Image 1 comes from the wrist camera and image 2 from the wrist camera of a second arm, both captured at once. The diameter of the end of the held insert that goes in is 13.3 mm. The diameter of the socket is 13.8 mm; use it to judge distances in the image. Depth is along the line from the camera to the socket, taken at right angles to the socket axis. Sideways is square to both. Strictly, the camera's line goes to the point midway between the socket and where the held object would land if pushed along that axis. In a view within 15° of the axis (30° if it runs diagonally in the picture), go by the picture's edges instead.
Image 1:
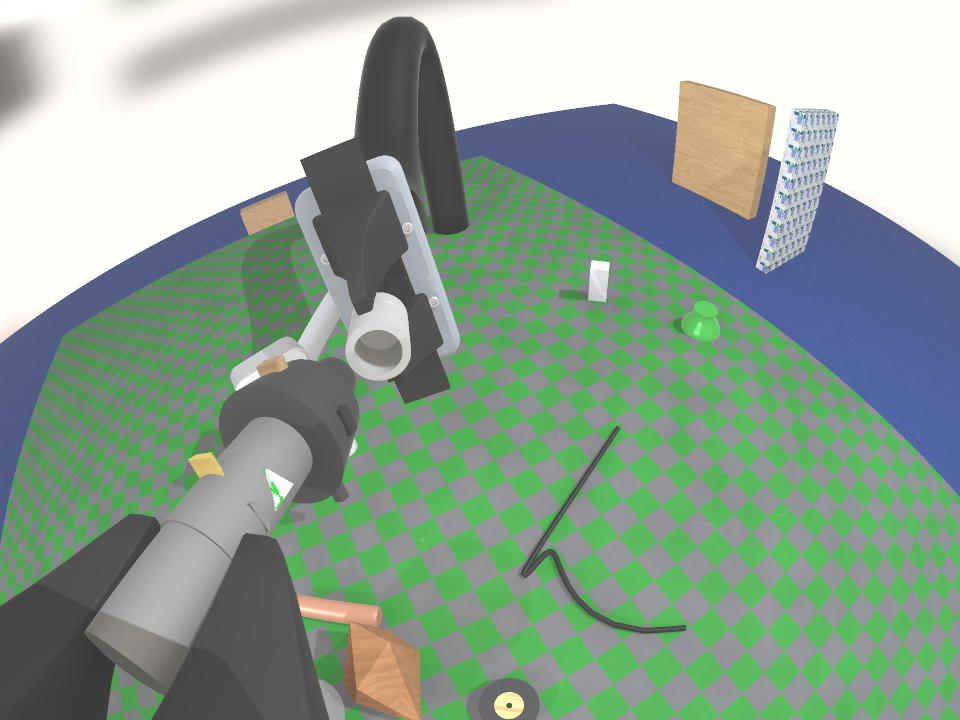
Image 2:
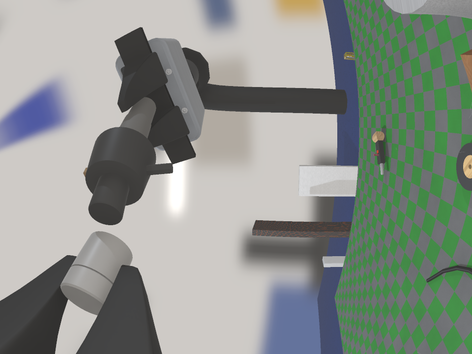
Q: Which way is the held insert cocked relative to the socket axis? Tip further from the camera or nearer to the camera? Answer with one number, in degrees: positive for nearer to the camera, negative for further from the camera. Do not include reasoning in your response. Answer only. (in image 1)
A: 0
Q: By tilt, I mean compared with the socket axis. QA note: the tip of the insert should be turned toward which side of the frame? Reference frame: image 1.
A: Left
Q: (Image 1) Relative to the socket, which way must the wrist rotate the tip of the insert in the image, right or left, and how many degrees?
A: Left, 16 degrees
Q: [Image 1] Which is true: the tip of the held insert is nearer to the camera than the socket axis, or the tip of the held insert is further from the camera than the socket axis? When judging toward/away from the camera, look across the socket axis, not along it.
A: Further
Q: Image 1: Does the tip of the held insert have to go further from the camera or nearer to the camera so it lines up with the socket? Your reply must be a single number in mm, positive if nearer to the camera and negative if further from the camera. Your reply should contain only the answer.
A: +7.4
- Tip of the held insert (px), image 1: [334, 377]
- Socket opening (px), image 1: [378, 352]
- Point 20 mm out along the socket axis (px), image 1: [376, 391]
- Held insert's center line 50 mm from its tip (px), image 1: [242, 497]
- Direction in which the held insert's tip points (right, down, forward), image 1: [0.11, -0.43, 0.90]
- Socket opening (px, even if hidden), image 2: [110, 249]
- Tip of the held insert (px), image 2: [104, 214]
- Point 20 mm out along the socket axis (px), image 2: [128, 217]
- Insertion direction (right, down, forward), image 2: [0.01, 0.48, -0.88]
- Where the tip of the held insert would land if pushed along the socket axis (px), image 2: [99, 222]
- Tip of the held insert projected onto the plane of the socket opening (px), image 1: [336, 370]
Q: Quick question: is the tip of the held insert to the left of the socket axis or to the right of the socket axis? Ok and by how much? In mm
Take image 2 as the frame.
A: Left, 8.4 mm
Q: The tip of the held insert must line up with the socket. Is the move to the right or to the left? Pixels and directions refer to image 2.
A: Right
